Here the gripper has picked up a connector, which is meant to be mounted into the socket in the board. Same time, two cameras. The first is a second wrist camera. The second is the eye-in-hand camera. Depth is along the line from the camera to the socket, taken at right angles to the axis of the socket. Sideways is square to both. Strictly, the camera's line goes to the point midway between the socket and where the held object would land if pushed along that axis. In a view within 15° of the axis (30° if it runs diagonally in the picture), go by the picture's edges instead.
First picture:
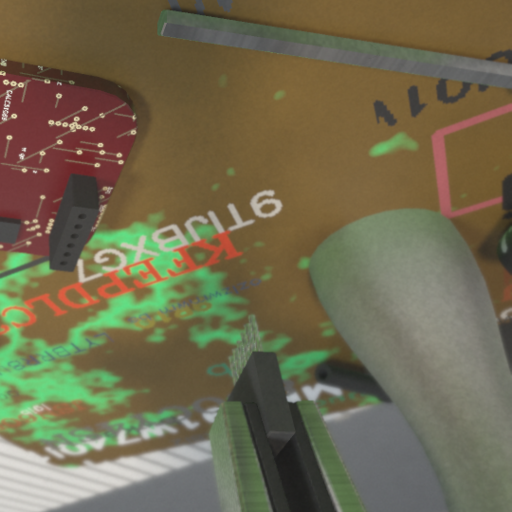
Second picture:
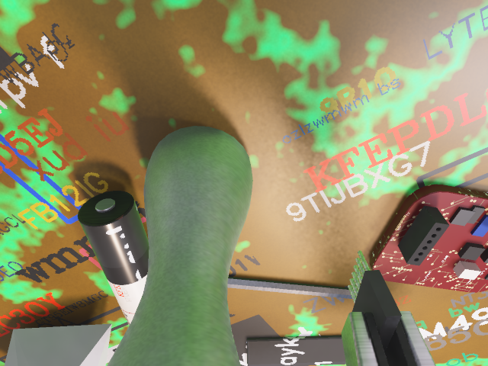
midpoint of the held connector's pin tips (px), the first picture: (241, 337)
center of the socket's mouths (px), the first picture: (72, 241)
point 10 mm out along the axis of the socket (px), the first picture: (74, 277)
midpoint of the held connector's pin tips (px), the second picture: (354, 269)
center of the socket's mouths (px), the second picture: (427, 245)
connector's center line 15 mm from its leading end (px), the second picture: (370, 308)
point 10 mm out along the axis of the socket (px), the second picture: (438, 264)
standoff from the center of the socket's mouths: 20.1 mm
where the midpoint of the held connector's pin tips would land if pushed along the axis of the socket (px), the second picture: (340, 228)
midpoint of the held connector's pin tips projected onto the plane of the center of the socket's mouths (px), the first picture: (221, 264)
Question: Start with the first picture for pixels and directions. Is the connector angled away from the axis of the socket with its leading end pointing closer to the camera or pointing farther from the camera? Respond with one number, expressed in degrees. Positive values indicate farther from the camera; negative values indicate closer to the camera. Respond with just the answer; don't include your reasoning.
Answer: 2
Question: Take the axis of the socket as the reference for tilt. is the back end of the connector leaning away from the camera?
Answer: no
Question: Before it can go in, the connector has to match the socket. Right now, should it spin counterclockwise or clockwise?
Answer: clockwise
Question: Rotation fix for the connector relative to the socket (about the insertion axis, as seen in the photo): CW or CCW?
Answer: CW
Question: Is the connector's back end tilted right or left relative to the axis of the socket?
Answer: left
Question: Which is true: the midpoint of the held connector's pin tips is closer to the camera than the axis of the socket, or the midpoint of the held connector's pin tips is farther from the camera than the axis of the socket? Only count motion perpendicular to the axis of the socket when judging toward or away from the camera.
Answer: farther
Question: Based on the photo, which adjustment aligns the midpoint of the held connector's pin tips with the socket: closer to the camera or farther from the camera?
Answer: closer
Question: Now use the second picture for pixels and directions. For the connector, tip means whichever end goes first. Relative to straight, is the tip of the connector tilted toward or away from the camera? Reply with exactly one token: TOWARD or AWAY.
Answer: TOWARD
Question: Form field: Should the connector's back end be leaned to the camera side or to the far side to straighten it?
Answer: The back end should be leaned 3° to the camera side.
